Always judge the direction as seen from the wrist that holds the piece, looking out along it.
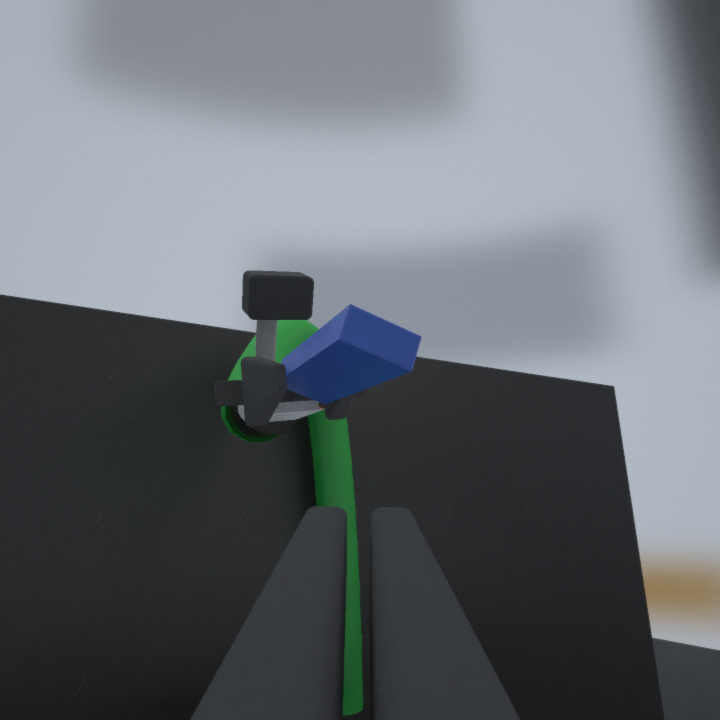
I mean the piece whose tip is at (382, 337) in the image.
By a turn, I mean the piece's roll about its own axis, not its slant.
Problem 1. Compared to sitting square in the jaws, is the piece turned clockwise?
No
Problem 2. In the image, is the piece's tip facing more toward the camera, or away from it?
Toward
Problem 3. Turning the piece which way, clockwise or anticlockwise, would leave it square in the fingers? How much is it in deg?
Clockwise, 25 degrees
